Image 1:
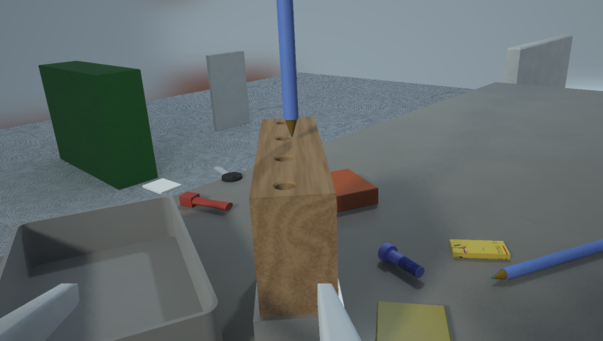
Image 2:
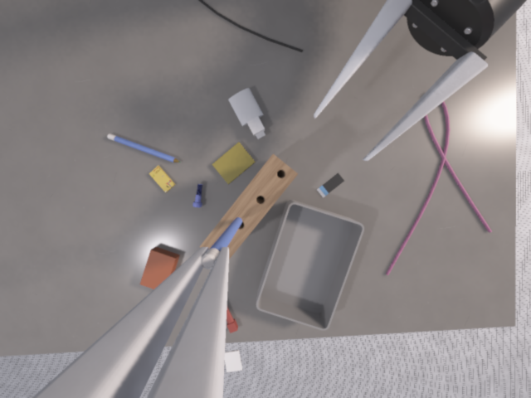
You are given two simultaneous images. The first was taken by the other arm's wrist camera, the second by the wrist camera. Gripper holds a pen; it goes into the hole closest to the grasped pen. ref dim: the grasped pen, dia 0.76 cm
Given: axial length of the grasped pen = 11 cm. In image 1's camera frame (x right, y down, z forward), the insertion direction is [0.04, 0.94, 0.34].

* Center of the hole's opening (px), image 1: [284, 137]
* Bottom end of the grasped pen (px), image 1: [292, 136]
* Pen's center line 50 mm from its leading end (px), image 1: [286, 33]
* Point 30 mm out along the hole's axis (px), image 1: [280, 79]
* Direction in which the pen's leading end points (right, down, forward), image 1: [0.04, 0.94, 0.34]
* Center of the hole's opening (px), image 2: [240, 225]
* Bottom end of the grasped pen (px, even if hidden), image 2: [239, 219]
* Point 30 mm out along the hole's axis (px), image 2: [235, 232]
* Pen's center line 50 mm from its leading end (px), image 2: [230, 231]
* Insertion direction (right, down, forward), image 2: [0.02, -0.07, 1.00]
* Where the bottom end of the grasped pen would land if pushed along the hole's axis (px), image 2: [239, 218]
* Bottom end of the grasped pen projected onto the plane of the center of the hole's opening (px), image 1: [292, 140]

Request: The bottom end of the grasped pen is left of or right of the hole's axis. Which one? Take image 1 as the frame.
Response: Right

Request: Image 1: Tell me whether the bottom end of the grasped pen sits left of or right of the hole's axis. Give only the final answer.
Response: Right

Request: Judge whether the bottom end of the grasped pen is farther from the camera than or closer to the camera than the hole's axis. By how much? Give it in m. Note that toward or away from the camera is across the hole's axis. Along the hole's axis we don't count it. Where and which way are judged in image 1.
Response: Closer, 0.0049 m

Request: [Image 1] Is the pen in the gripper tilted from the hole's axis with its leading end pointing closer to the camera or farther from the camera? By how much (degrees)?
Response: 0.0°

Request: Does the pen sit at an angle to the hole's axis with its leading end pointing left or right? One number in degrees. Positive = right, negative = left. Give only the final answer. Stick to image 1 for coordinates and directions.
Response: 0.0
